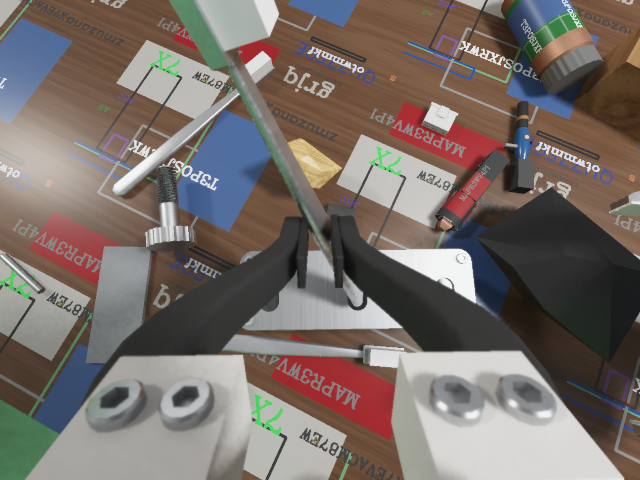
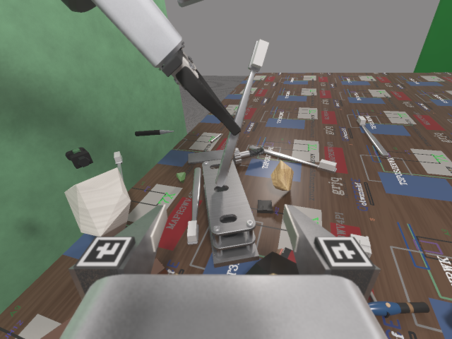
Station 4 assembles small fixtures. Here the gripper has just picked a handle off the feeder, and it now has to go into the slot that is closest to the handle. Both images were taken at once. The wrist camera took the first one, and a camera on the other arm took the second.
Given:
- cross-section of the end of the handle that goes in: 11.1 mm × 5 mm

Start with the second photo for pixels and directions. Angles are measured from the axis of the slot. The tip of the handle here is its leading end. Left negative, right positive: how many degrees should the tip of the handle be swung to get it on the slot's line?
21°
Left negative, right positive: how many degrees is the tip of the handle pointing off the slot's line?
-21°
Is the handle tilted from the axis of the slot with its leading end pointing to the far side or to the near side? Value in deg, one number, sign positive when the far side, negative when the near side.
-21
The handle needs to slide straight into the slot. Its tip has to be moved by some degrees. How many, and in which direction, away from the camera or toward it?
21 degrees, away from the camera.
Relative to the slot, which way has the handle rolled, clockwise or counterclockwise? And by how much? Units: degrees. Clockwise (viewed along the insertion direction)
Clockwise, 4°
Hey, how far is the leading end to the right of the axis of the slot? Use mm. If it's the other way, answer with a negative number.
-2.2
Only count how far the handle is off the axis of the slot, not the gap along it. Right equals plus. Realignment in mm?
2.2 mm
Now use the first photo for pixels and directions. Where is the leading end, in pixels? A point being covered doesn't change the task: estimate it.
(359, 298)
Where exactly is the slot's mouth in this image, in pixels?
(357, 294)
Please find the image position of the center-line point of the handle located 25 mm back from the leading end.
(347, 276)
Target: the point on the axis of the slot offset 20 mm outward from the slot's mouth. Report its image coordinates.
(362, 293)
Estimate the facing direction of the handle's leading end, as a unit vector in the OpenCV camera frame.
[0.31, 0.55, 0.77]
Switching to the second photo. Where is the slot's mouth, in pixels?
(221, 188)
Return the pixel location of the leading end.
(219, 186)
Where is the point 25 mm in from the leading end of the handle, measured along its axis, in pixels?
(225, 163)
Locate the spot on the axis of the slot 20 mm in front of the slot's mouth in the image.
(219, 173)
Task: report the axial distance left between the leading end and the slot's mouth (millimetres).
4.1 mm
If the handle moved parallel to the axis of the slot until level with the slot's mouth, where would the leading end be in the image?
(219, 189)
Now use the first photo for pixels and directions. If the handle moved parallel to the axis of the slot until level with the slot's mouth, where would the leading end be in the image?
(358, 299)
